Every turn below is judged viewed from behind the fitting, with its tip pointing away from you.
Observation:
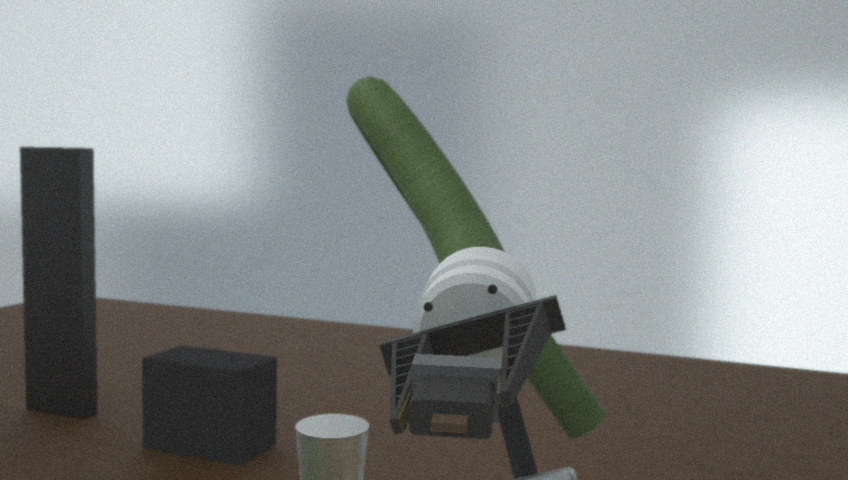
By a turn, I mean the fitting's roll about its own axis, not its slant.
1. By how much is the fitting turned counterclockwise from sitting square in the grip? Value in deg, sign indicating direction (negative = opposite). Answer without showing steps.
19

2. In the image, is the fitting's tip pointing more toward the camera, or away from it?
toward
